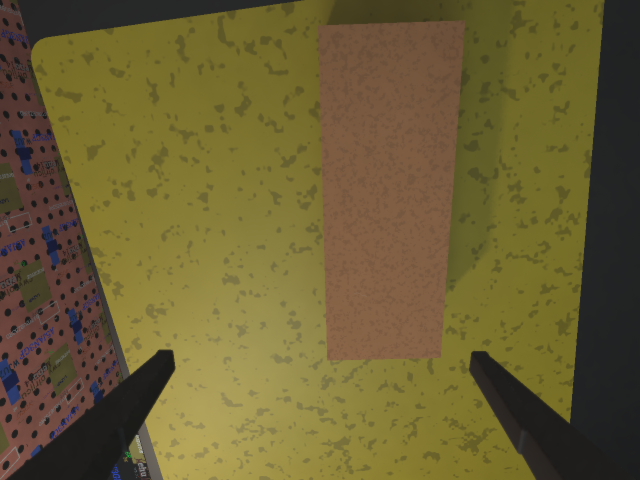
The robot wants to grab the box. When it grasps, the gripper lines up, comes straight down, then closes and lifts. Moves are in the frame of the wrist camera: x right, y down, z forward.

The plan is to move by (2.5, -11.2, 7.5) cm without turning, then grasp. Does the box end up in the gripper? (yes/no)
yes

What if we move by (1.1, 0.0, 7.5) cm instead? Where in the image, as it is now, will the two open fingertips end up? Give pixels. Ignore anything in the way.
(247, 316) and (435, 316)
